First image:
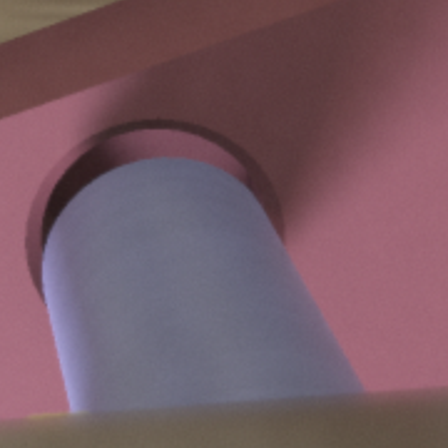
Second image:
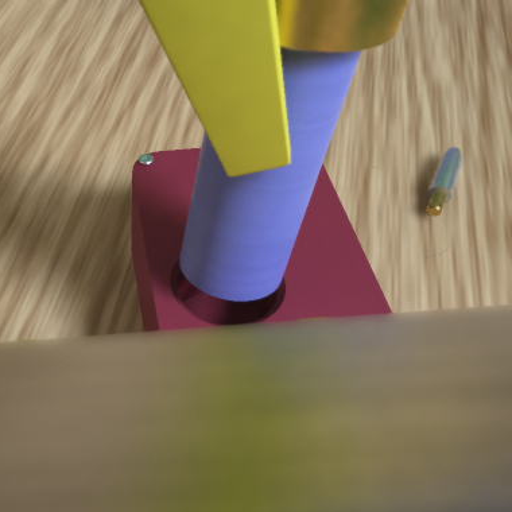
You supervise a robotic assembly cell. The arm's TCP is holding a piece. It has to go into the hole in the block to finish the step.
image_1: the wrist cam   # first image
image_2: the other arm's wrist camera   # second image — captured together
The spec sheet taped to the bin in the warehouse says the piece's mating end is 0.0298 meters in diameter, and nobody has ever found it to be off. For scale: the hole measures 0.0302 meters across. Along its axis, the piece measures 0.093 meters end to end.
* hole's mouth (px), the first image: (155, 244)
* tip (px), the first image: (158, 266)
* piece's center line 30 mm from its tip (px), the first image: (208, 394)
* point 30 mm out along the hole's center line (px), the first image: (167, 352)
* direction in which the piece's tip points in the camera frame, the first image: [-0.15, -0.53, 0.83]
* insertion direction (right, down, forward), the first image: [-0.01, -0.49, 0.87]
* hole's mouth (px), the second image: (227, 282)
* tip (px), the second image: (230, 266)
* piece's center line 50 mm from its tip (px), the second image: (273, 105)
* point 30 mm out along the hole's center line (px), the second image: (241, 206)
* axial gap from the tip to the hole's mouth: 7.0 mm
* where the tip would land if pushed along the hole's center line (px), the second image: (227, 282)
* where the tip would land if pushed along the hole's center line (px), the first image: (156, 244)

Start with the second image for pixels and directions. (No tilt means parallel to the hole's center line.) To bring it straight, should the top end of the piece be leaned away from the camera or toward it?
Lean it 8 degrees toward the camera.

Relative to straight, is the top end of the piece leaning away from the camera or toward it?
It leans 8 degrees away from the camera.

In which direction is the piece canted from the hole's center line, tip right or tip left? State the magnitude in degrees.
left, 3°

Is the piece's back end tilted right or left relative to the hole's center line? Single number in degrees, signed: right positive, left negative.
3

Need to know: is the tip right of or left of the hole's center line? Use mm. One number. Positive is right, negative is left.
0.0

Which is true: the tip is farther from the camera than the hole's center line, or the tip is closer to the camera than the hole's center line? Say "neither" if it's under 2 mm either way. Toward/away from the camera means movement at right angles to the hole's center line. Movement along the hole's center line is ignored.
neither

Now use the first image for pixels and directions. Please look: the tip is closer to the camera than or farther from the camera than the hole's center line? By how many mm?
0.0 mm

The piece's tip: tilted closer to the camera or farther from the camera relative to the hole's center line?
closer

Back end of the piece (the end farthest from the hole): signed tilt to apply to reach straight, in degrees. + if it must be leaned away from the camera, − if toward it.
-4°
